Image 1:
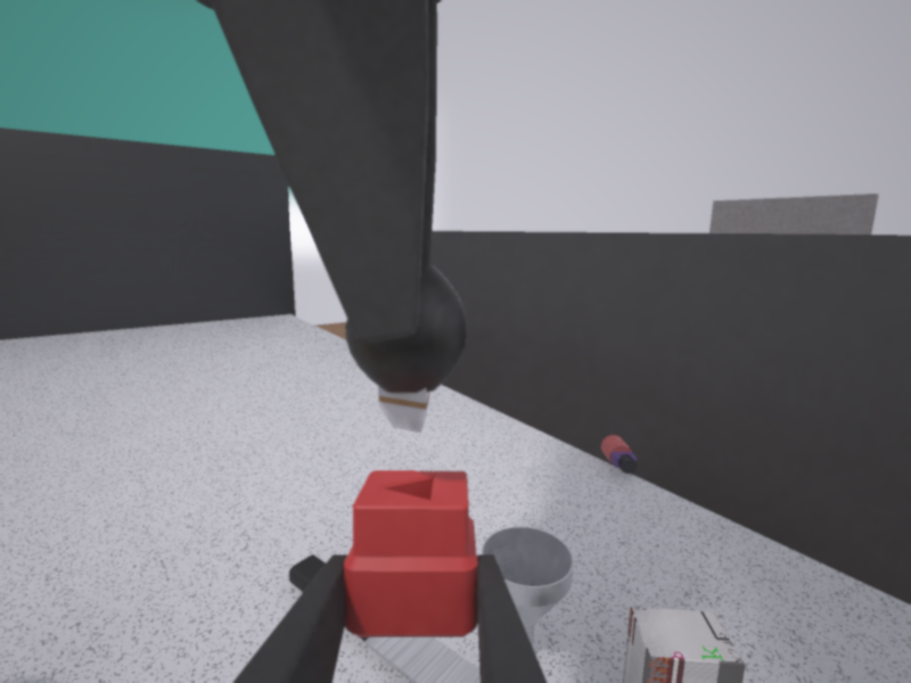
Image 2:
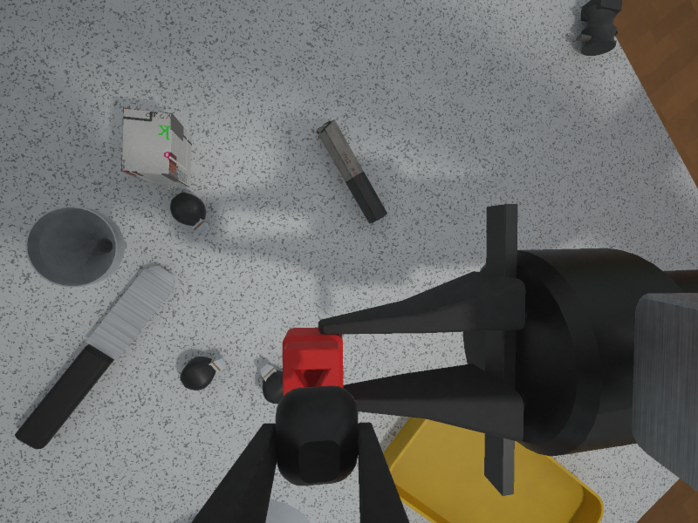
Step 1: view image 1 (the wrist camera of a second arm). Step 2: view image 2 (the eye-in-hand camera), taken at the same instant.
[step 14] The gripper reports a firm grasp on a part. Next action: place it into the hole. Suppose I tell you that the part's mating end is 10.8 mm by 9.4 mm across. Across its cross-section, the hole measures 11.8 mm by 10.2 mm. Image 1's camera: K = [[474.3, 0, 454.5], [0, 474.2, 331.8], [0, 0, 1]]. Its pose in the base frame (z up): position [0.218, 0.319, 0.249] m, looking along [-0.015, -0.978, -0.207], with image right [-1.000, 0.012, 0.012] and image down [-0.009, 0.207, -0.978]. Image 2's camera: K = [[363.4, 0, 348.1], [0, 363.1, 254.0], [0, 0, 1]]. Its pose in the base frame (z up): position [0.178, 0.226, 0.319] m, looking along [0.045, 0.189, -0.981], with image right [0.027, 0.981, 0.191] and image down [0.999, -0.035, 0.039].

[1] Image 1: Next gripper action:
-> Tilt the part's back end 5° away from the camera, pivoting on its tip. Shift the part 1.7 mm away from the camera. Then guide it straight in.
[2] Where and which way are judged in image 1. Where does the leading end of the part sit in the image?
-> [412, 427]
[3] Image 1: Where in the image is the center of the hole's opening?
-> [414, 486]
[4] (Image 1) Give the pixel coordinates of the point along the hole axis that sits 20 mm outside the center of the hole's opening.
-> [414, 384]
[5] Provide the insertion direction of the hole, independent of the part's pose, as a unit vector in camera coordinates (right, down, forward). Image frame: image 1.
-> [0.00, 1.00, 0.06]
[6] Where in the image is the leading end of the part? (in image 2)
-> [314, 396]
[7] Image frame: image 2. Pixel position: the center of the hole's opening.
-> [311, 380]
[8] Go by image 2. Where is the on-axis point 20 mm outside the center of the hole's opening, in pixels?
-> [306, 409]
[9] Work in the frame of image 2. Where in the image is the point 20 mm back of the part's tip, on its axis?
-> [317, 434]
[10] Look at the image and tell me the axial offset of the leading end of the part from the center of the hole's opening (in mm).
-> 12.1
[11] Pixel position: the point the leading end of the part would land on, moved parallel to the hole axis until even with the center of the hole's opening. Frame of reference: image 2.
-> [316, 380]
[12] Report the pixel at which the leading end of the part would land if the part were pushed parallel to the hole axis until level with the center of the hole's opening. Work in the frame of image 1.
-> [413, 489]
